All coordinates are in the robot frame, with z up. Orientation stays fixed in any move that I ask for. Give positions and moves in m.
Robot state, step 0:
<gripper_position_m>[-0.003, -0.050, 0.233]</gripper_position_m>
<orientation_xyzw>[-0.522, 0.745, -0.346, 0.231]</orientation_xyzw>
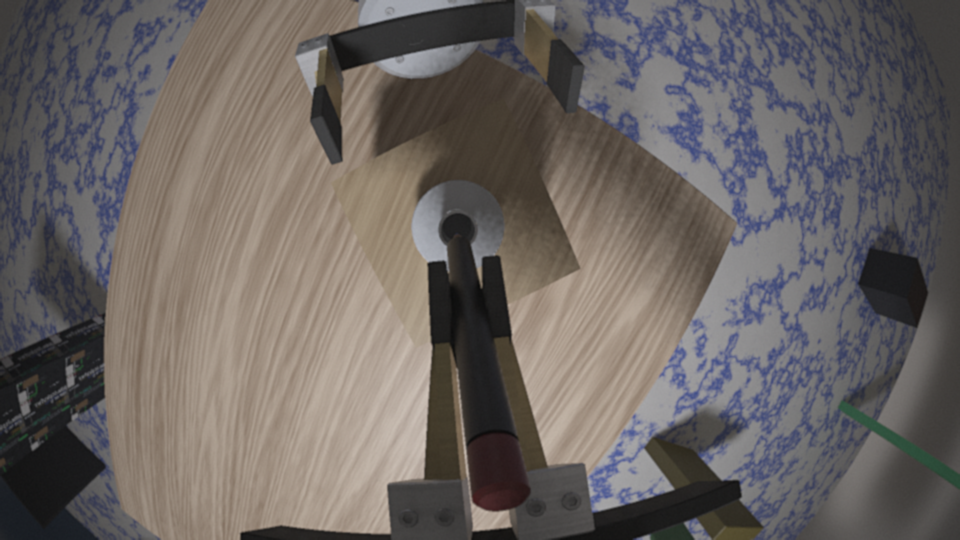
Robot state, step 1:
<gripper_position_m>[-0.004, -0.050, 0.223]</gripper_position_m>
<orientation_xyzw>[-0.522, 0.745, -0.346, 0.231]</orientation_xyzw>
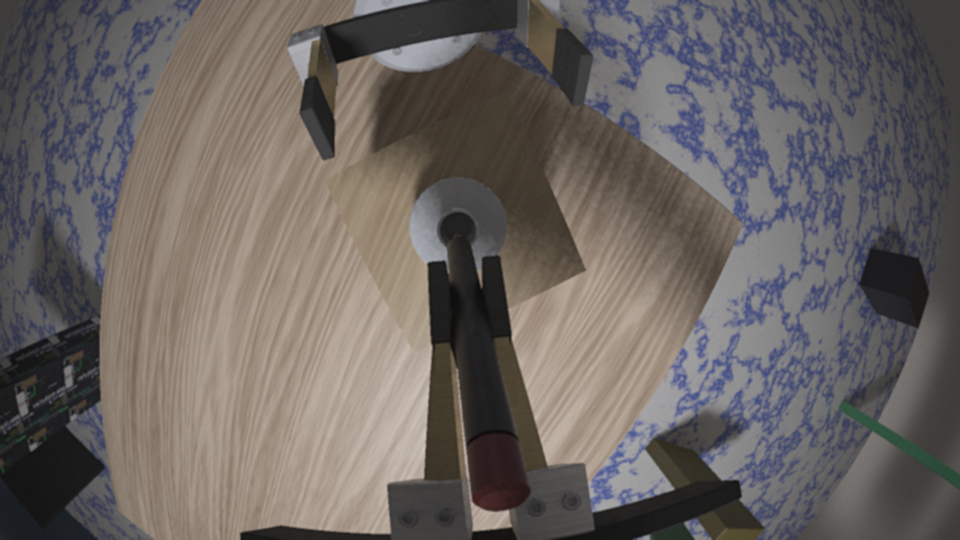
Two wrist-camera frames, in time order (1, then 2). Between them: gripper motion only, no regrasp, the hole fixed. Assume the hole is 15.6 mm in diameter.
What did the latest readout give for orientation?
[-0.522, 0.745, -0.346, 0.231]

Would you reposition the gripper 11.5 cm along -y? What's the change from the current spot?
[0.000, -0.115, 0.000]
